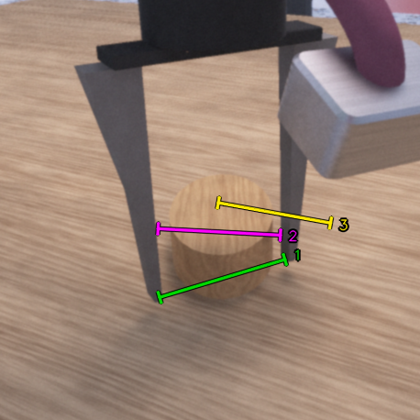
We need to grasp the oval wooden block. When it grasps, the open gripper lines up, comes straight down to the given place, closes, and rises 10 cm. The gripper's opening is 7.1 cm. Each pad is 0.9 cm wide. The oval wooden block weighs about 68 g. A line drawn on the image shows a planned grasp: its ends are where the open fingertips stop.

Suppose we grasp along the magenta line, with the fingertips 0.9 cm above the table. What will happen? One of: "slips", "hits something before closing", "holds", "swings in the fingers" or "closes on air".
holds
